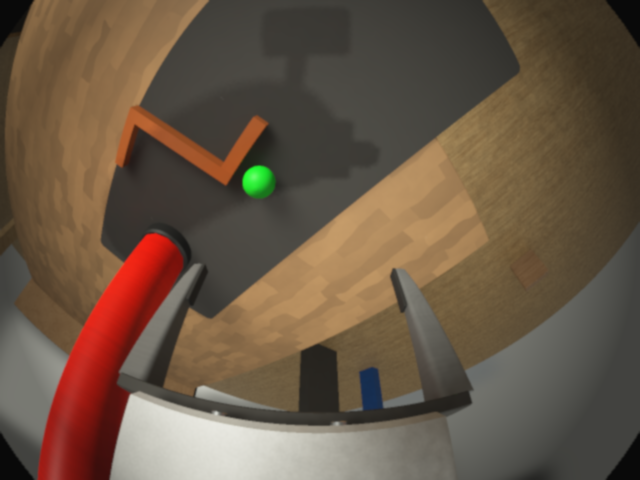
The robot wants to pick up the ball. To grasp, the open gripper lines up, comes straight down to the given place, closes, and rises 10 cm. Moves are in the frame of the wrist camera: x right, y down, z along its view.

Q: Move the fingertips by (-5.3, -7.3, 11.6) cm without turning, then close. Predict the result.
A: It's held firmly, and lifts cleanly.

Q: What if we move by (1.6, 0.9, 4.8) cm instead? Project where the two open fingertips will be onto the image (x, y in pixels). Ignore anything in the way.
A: (254, 273) and (391, 275)

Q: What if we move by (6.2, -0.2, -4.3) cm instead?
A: (309, 279) and (525, 272)

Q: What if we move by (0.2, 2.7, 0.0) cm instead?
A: (213, 312) and (392, 317)

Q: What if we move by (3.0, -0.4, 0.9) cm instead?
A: (259, 260) and (431, 262)

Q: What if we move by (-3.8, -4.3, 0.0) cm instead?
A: (159, 198) and (323, 194)

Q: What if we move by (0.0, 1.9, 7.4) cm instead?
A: (246, 279) and (365, 281)

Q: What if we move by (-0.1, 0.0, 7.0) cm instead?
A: (243, 258) and (365, 261)

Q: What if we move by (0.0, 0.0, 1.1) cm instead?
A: (215, 265) and (385, 269)
